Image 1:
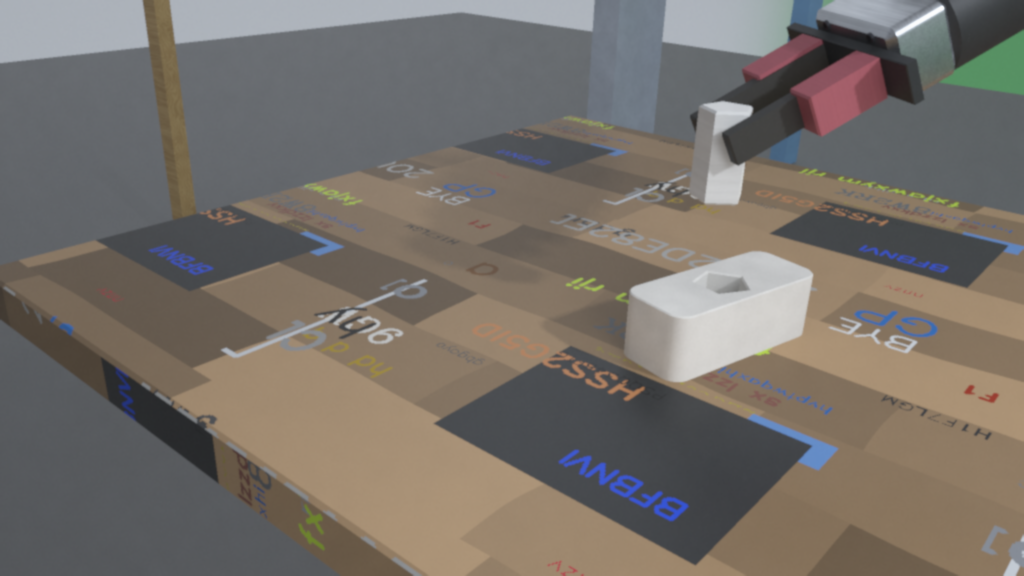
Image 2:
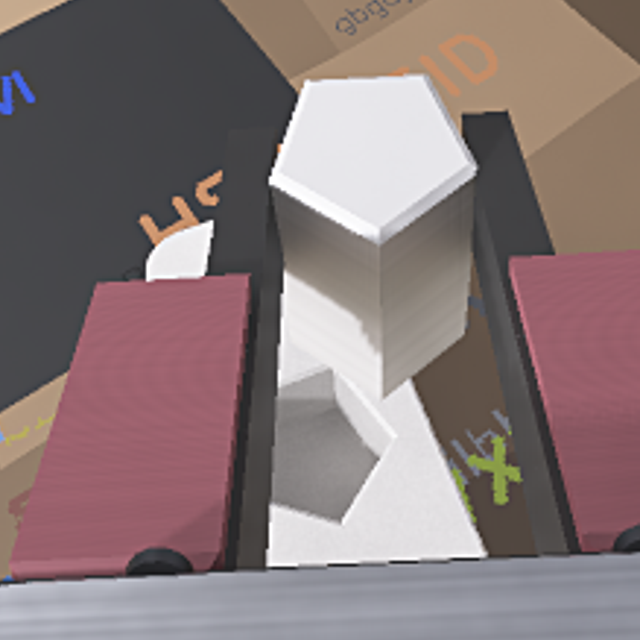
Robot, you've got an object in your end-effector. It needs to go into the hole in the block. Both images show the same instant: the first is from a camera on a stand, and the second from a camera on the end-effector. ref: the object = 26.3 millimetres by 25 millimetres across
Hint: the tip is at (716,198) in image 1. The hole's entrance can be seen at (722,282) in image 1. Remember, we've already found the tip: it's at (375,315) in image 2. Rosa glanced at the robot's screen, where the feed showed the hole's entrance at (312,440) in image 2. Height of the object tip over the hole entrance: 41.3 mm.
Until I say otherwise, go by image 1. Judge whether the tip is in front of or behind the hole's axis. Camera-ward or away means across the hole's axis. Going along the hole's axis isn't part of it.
behind

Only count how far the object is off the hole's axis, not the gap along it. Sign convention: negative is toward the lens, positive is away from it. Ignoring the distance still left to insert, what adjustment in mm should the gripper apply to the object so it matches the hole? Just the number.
-9

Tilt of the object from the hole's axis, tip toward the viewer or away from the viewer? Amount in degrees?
0.0 degrees

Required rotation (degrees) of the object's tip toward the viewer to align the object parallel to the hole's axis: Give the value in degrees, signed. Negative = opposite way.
0.0

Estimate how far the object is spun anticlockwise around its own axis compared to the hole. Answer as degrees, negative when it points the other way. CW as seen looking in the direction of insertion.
-18.3

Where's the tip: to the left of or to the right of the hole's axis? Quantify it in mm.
left, 8 mm

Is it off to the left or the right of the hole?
left
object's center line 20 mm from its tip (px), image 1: (721,159)
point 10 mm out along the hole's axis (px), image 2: (309,417)
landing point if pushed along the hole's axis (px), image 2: (378,423)
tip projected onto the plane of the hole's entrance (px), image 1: (706,273)
